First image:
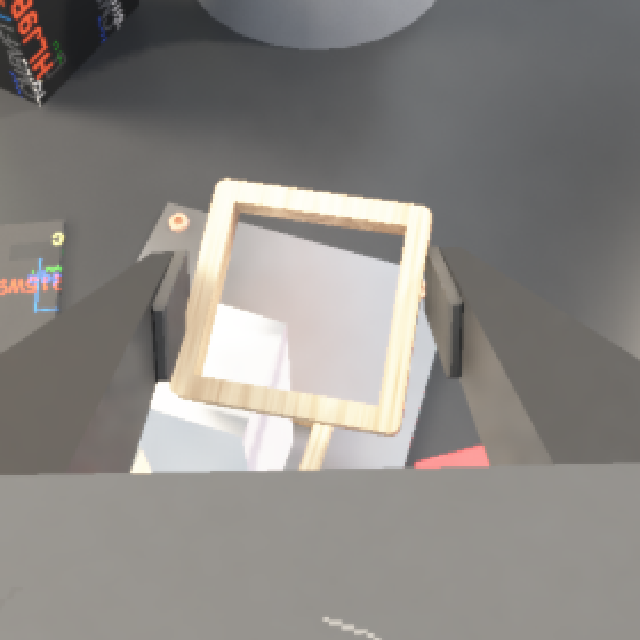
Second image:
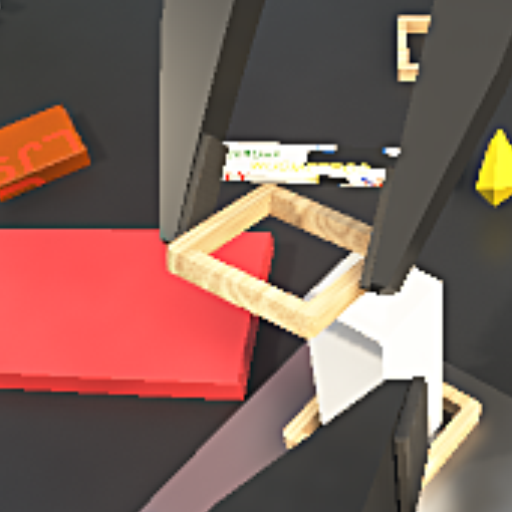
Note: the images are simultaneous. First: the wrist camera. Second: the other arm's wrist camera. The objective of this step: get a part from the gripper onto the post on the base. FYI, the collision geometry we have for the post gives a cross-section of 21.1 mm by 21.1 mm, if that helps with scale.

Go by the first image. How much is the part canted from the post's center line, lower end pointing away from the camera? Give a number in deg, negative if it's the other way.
14
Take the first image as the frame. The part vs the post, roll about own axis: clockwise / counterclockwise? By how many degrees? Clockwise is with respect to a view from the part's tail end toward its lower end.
Counterclockwise, 7 deg
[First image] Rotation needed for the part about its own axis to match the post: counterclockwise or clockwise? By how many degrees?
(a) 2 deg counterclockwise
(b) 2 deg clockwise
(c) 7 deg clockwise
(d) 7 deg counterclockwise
c
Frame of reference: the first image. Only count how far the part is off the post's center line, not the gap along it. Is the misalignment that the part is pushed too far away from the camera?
Yes
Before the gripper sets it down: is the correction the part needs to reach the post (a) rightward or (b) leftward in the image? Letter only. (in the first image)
b
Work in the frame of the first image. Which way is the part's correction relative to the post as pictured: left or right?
Left
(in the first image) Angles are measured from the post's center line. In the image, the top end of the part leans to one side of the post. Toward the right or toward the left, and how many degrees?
Toward the left, 8°
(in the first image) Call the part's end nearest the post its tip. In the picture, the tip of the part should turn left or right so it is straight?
left
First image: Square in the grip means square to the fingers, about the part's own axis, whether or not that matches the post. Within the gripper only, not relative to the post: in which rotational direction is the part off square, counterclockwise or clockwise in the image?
Clockwise
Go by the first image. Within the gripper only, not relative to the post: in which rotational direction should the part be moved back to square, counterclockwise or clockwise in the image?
Counterclockwise
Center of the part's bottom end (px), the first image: [306, 306]
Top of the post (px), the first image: [205, 360]
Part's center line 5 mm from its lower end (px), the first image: [303, 299]
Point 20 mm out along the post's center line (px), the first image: [192, 299]
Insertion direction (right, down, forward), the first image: [0.00, 0.61, 0.79]
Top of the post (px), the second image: [371, 290]
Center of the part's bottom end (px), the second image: [285, 265]
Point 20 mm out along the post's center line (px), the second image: [367, 221]
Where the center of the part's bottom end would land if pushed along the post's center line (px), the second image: [289, 291]
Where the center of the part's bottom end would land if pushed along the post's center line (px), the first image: [307, 330]
